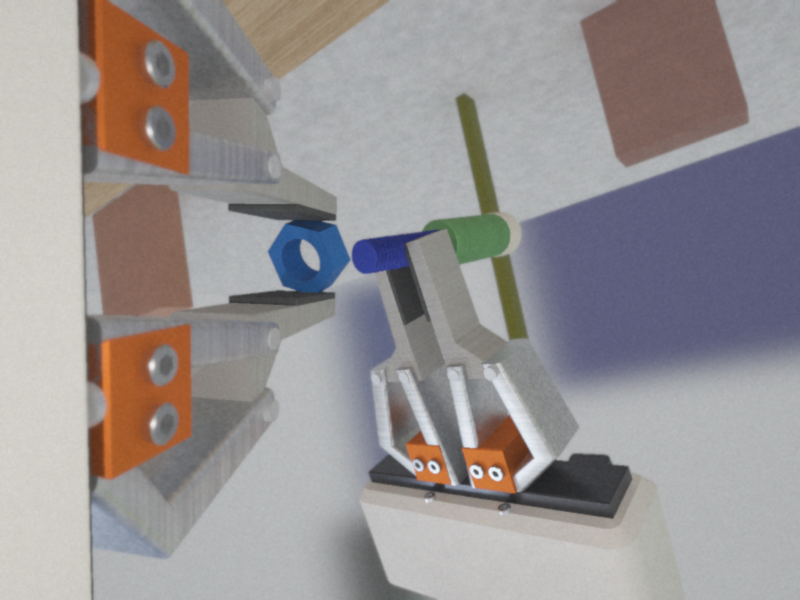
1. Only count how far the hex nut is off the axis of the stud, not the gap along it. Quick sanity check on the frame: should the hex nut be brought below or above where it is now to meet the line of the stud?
Below
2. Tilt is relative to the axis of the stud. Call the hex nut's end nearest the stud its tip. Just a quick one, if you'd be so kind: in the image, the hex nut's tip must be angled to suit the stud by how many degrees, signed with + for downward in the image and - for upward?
+11°
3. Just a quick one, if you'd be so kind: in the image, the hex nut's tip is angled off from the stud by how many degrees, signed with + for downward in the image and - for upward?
-11°
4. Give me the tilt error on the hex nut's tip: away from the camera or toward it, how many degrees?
Away from the camera, 17°
